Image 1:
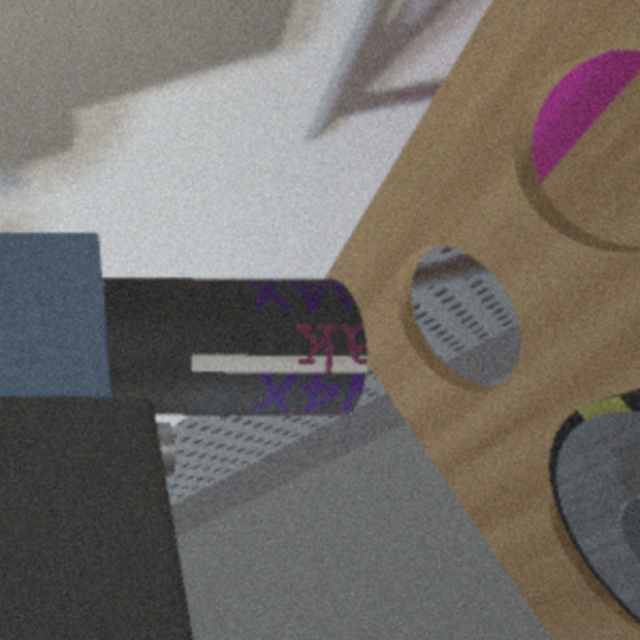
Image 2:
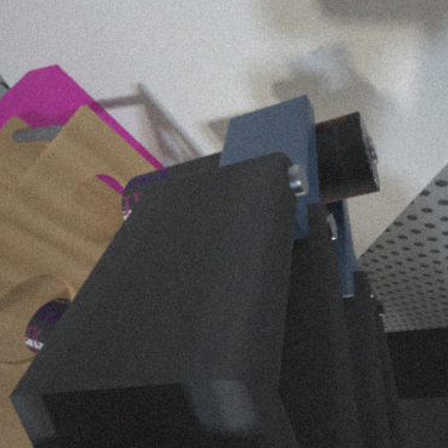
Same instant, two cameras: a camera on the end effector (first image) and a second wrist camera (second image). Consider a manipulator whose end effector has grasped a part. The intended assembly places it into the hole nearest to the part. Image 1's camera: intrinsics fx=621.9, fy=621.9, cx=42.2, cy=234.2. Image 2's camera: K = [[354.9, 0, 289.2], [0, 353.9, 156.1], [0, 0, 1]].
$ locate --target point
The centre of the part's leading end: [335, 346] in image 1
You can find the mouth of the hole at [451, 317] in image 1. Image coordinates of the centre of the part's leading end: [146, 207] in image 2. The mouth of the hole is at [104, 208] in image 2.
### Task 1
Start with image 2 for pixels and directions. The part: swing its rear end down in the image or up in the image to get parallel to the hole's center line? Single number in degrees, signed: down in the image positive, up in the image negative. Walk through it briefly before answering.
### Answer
Tip at [146, 207]
50 mm back along its center line: [296, 169]
If it were straight, that would be at [291, 214]
The difference has a component of 46.8 px up in the image
At about 3.87 px/mm, that's 46.8 / 3.87 = 12.1 mm
Its rear end leans asin(12.1 / 50) = 14° that way, so its tip points down in the image
=> 14

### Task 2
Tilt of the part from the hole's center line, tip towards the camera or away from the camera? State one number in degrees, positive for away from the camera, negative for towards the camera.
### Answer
-7

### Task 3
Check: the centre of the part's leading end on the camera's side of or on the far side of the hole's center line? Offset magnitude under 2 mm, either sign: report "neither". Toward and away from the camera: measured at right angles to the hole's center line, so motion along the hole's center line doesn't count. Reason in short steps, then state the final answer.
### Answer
Image 2: tip at [146, 207], hole at [104, 208]
Image 1: tip at [335, 346], hole at [451, 317]
Let g be the gap along the axis, d the offset away from image 2's camera, and s the offset downward in image 2
s ≈ -0.8 mm
In image 2 it looks 11.7 mm out along the axis: 0.59 g + 0.81 d = 11.7
In image 1 it looks 16.1 mm out along the axis: 0.76 g - 0.42 d - 0.5 s = 16.1
Solving: g = 20.4 mm, d = -0.4 mm
=> neither

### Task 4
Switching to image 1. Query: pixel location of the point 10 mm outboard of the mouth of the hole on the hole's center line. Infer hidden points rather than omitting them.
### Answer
[397, 331]

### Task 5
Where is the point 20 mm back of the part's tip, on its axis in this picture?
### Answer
[205, 345]

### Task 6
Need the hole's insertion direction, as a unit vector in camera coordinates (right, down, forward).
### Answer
[0.97, -0.20, 0.17]

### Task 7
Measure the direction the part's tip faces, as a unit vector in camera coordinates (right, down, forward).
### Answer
[1.00, 0.00, -0.01]

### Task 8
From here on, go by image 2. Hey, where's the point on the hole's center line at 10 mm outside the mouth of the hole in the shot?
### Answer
[124, 209]

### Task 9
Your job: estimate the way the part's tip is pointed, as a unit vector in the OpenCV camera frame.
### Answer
[-0.92, 0.25, 0.29]

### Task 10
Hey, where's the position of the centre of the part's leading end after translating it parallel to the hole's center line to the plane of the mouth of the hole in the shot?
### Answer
[103, 205]

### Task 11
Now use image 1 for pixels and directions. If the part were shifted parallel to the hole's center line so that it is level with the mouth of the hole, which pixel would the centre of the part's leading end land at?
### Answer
[447, 317]

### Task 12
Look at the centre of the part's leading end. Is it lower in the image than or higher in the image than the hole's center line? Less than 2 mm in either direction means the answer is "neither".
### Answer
neither

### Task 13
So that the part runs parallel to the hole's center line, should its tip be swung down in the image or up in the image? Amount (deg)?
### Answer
14° up

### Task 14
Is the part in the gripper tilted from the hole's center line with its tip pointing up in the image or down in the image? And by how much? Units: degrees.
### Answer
14° down
